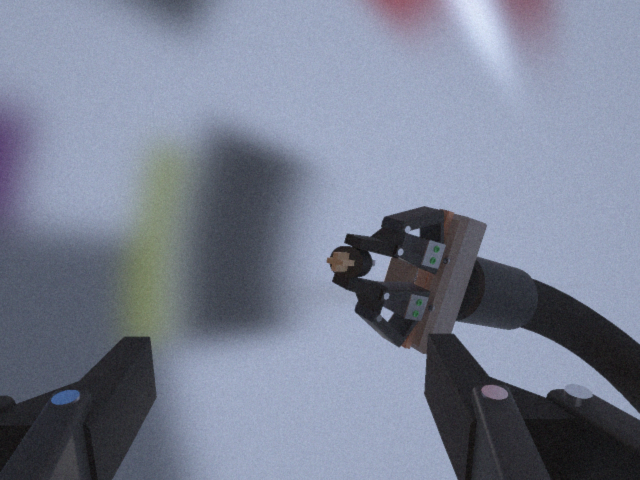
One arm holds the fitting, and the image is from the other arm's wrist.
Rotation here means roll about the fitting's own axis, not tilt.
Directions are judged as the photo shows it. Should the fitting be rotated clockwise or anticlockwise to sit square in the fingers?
Clockwise

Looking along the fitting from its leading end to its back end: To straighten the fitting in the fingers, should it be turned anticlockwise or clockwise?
Clockwise
